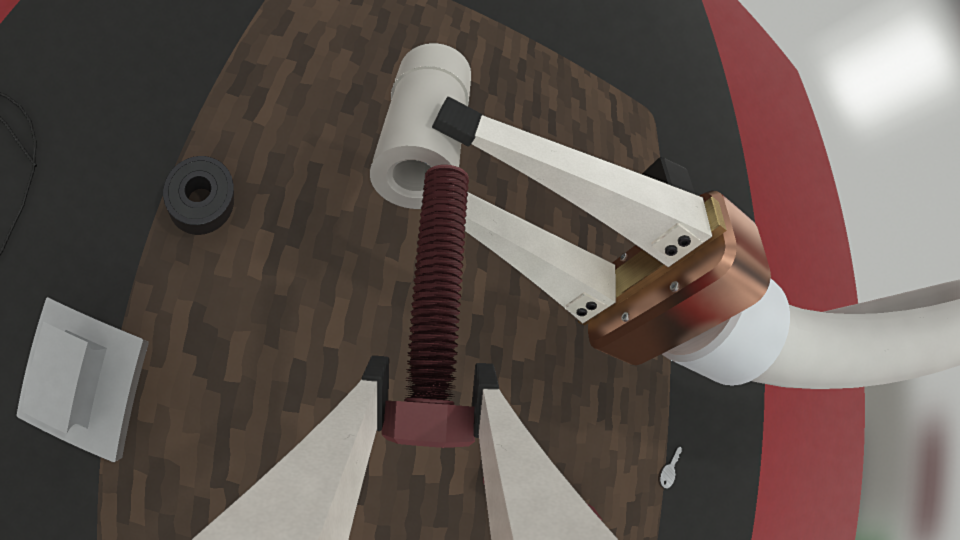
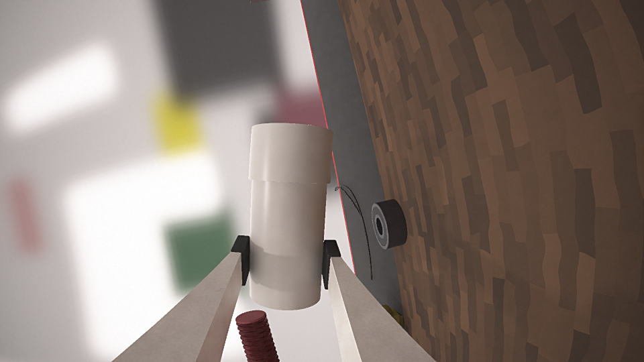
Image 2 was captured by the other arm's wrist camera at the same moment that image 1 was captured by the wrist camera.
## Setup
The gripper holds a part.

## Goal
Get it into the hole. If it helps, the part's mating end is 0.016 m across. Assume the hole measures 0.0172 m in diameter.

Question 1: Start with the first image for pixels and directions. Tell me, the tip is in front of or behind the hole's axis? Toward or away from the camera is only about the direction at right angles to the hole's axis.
in front
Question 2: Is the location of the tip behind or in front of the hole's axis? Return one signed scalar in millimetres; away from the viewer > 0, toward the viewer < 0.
-13.5
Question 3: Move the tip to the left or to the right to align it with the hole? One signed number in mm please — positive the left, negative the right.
12.2
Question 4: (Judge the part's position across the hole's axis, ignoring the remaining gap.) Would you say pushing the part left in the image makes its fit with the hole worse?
No
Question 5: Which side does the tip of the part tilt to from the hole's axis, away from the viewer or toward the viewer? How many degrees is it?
toward, 15 degrees
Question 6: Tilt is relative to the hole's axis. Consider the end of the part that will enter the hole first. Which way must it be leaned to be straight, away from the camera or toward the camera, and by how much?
Away from the camera, 15°
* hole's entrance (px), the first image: [413, 179]
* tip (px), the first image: [447, 175]
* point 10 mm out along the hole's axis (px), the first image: [409, 198]
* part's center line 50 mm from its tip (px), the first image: [435, 313]
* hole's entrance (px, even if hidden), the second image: [285, 294]
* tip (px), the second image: [250, 315]
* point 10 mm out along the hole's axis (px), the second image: [284, 312]
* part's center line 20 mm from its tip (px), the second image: [260, 351]
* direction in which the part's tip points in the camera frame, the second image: [-0.19, -0.98, 0.06]
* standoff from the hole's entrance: 8.8 mm
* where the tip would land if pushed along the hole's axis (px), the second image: [249, 299]
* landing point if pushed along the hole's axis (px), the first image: [449, 159]
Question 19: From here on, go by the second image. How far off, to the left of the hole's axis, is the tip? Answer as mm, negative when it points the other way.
16.9
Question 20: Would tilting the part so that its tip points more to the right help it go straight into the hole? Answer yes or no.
yes
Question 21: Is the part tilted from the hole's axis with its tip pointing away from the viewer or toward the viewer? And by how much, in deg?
away, 8 degrees
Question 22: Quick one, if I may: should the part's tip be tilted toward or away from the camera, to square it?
Toward
